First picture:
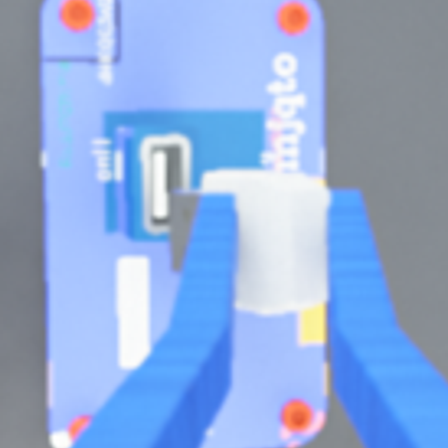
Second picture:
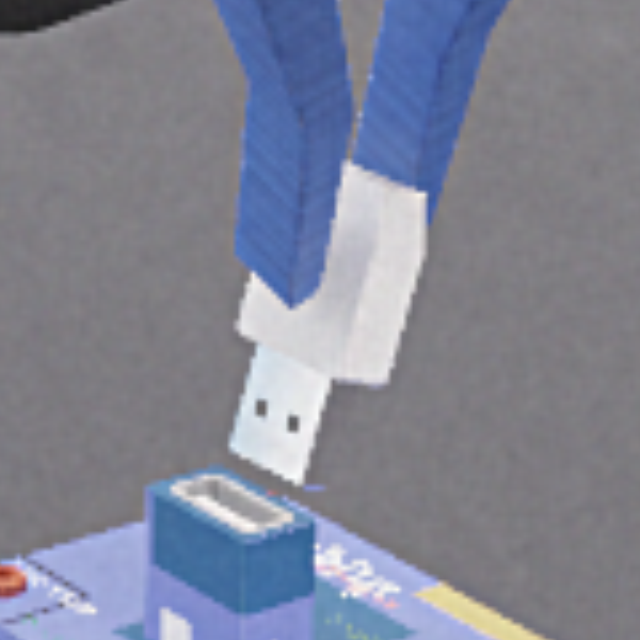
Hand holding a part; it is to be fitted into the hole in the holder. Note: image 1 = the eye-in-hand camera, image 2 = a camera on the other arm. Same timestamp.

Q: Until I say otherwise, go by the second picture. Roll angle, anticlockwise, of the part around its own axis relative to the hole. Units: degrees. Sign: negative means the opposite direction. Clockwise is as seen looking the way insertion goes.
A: 0
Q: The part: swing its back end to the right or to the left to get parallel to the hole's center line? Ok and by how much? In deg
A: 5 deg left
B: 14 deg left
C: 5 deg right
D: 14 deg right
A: B
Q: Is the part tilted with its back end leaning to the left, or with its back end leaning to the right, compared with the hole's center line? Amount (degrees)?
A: Right, 14 deg
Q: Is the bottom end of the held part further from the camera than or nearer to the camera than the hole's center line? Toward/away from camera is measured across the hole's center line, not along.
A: Nearer
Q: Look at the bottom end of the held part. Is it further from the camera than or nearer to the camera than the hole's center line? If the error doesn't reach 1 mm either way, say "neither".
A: Nearer
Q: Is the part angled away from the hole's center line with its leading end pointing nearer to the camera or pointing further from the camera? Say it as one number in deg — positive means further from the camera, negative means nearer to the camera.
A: -12
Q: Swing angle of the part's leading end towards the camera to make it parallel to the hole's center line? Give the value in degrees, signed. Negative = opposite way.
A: -12
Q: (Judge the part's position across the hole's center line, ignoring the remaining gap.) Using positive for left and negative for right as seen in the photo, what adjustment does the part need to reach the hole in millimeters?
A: +4.9 mm
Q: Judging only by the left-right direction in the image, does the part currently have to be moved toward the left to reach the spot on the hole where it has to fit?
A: Yes
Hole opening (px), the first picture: (166, 184)
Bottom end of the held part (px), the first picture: (181, 231)
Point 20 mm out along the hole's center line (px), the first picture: (194, 190)
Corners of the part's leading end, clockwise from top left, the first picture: (167, 190), (194, 189), (195, 270), (168, 272)
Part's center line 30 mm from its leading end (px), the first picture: (301, 244)
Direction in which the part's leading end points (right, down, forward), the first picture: [-0.55, -0.03, 0.84]
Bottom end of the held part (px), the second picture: (278, 469)
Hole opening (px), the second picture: (231, 503)
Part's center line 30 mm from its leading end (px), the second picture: (357, 190)
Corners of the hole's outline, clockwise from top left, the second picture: (176, 488), (214, 478), (286, 518), (248, 529)
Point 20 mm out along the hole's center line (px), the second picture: (236, 327)
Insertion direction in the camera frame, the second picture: [-0.04, 0.85, 0.52]
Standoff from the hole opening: 6.1 mm
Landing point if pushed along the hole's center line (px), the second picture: (276, 522)
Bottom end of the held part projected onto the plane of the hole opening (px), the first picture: (173, 227)
